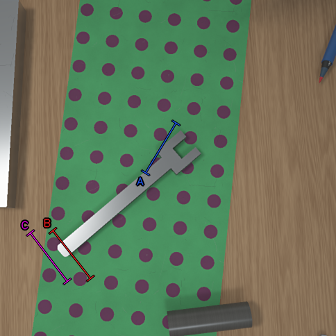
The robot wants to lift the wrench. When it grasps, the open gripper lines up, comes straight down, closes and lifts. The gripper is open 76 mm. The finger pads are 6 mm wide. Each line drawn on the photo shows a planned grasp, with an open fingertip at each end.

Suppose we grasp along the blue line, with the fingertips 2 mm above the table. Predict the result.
A finger hits the wrench on the way in.
